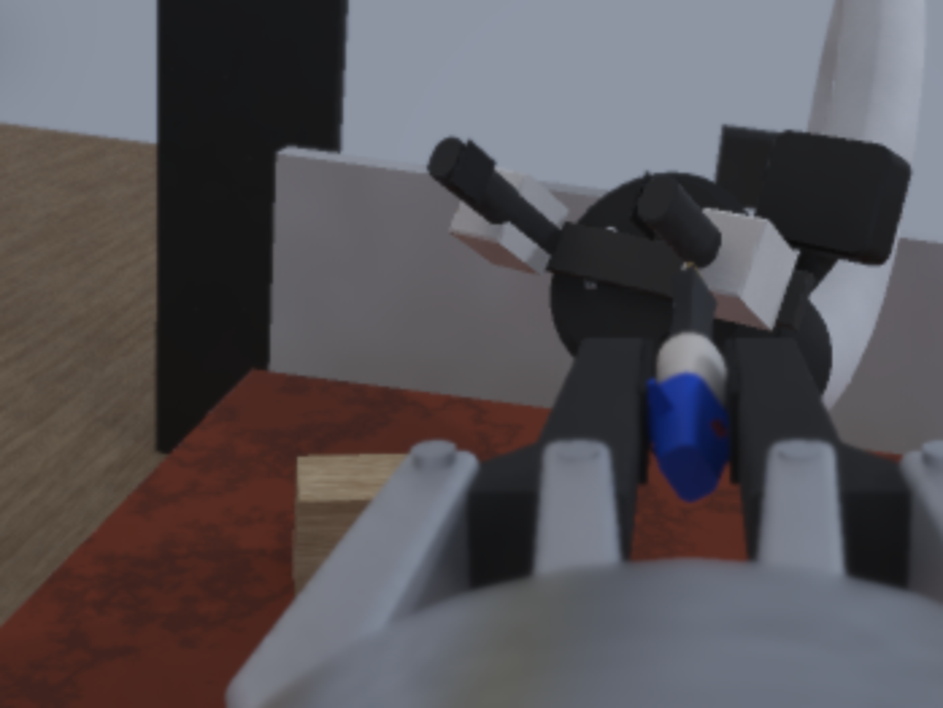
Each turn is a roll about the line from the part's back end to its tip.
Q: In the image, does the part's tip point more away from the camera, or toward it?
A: away
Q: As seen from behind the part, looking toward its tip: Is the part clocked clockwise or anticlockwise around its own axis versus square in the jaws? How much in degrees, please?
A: anticlockwise, 31.5 degrees
